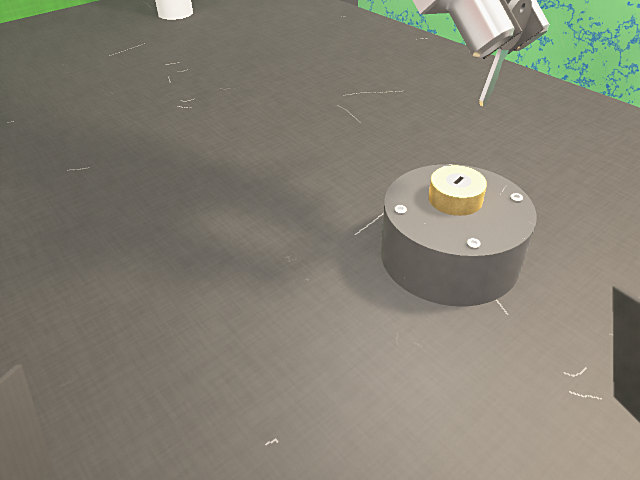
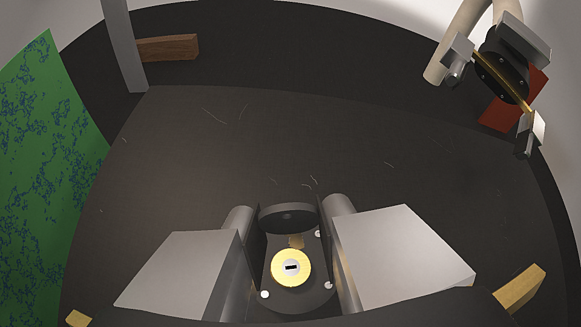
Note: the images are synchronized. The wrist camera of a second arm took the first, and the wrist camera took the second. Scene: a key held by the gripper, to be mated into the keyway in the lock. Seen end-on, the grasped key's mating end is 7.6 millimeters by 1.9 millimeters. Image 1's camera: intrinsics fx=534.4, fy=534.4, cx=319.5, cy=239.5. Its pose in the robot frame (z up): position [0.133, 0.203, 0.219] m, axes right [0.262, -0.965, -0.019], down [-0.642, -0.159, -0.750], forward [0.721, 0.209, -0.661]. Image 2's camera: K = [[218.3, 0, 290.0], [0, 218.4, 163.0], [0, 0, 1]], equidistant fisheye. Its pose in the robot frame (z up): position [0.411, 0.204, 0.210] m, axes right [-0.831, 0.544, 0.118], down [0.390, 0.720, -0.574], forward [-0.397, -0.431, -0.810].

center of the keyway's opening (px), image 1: (458, 180)
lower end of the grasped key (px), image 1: (482, 105)
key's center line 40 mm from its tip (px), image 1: (514, 19)
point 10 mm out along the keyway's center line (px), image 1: (461, 164)
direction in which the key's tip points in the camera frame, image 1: [-0.18, 0.81, 0.56]
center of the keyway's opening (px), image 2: (291, 267)
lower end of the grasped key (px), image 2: (297, 248)
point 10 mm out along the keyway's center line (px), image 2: (292, 265)
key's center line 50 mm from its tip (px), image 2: (284, 206)
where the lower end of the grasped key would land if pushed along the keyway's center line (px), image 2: (288, 261)
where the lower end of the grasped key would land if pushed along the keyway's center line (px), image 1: (467, 182)
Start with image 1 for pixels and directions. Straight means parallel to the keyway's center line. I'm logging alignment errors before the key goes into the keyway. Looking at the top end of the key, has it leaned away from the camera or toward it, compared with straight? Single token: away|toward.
away
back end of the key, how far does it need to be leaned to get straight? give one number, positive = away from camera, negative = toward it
-10°
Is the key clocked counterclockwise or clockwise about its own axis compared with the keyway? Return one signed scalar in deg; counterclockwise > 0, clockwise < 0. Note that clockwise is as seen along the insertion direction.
-3
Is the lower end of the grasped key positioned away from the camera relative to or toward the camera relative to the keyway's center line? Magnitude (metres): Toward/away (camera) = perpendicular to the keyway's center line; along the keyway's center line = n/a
toward, 0.0005 m
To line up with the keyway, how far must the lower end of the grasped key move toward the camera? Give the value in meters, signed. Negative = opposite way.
-0.0005
